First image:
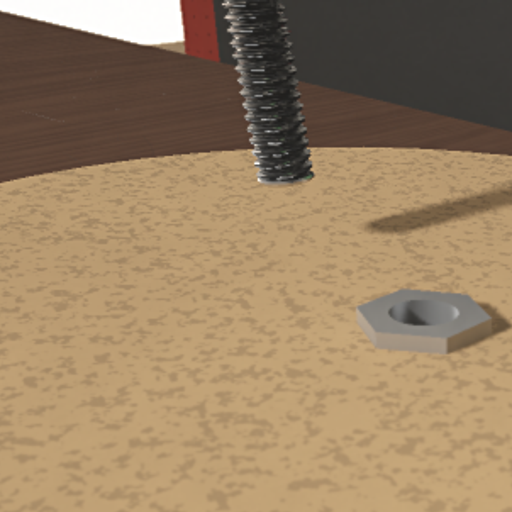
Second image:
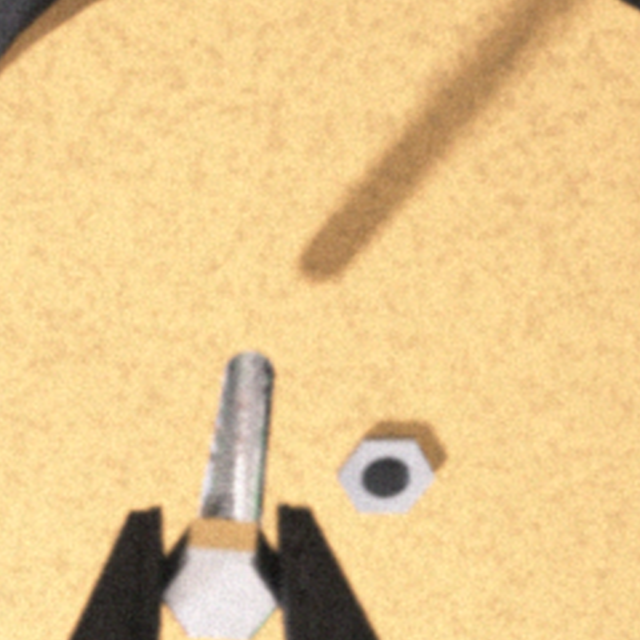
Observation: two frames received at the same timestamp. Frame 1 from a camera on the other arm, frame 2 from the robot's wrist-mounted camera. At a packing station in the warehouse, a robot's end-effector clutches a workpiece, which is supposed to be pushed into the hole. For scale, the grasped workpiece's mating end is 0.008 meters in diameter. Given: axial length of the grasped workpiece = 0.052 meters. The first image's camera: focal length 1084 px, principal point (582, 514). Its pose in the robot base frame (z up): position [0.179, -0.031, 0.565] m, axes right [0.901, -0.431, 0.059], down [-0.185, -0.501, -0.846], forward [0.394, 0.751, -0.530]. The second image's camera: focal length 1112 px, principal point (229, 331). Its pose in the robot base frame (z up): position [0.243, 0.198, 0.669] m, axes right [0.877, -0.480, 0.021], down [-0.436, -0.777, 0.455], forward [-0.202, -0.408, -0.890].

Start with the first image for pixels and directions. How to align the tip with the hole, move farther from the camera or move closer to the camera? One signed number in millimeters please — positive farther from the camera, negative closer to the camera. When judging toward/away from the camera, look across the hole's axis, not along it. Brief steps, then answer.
The first image: tip at (286, 180), hole at (423, 312)
The second image: tip at (250, 371), hole at (386, 477)
Let g be the gap along the axis, d the offset away from the first image's camera, and s the offset to the right in the first image
s ≈ -16.5 mm
In the first image it looks 17.8 mm out along the axis: 0.93 g + 0.37 d + 0.02 s = 17.8
In the second image it looks -20.1 mm out along the axis: 0.58 g - 0.81 d + 0.02 s = -20.1
Solving: g = 7.6 mm, d = 29.9 mm
Final answer: -29.9

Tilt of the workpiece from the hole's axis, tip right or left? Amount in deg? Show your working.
Tip at (286, 180)
20 mm back along its center line: (257, 23)
If it were straight, that would be at (273, 23)
The difference has a component of 15.8 px left
At about 8.06 px/mm, that's 15.8 / 8.06 = 2.0 mm
Its rear end leans asin(2.0 / 20) = 6° that way, so its tip points right
Final answer: 6° right

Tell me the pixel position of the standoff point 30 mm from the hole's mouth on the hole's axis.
(418, 49)

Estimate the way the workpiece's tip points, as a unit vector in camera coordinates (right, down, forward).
[0.04, 0.85, 0.52]

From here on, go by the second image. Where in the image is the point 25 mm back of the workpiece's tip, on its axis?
(237, 463)

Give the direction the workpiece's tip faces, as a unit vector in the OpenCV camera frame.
[0.08, -0.45, 0.89]

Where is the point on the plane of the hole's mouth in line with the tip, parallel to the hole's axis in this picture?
(248, 347)

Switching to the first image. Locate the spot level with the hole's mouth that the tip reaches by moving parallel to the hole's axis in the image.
(291, 235)

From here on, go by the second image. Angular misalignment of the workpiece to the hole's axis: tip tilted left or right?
Right

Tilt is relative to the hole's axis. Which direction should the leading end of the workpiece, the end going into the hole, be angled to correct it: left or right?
left

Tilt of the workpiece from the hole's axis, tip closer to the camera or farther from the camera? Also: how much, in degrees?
1° farther
